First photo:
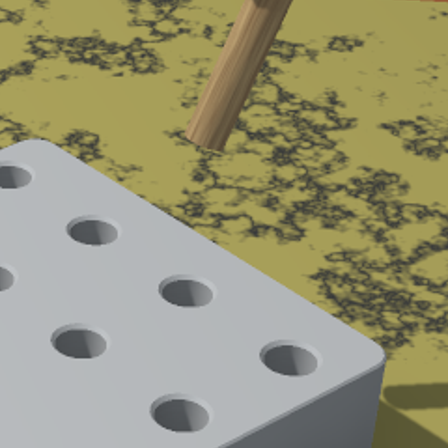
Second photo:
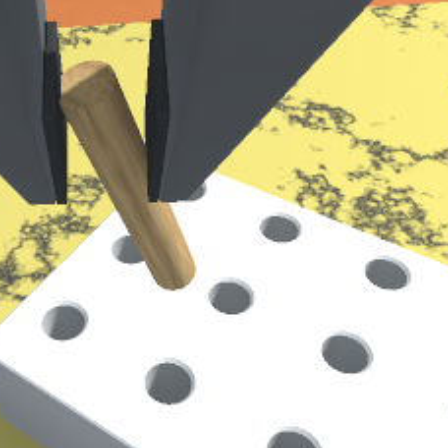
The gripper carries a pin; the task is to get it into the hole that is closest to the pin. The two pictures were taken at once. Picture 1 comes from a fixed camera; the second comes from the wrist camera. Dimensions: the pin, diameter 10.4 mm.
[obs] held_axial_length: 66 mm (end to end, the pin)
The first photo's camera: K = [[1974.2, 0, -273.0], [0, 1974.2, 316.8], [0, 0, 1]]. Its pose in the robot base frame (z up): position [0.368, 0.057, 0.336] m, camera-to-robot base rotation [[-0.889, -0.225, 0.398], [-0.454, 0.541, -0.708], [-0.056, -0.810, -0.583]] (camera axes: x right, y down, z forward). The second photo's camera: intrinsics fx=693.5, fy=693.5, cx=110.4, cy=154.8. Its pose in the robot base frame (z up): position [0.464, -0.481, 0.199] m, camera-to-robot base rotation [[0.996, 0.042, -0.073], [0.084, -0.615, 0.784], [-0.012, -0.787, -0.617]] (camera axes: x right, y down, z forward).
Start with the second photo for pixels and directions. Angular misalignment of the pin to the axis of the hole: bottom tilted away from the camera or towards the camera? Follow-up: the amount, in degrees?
17° away

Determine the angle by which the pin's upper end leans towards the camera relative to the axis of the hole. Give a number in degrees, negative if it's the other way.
+17

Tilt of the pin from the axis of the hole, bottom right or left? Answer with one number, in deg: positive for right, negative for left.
+14

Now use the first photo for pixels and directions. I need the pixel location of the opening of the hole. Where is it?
(187, 290)

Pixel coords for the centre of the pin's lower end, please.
(204, 140)

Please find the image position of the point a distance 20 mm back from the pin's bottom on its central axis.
(237, 68)

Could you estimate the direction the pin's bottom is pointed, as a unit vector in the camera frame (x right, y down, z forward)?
[-0.30, 0.84, 0.45]

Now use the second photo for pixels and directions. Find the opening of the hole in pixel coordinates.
(168, 380)

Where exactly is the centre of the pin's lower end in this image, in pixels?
(174, 270)

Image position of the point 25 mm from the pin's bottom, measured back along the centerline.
(147, 215)

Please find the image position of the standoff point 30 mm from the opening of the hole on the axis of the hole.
(172, 309)

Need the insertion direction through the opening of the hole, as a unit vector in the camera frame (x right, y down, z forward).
[0.01, 0.79, 0.62]

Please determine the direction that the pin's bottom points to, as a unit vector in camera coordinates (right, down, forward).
[0.29, 0.58, 0.77]

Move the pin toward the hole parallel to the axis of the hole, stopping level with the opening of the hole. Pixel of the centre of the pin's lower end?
(167, 383)

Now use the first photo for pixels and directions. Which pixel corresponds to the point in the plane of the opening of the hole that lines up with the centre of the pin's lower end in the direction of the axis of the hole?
(189, 289)
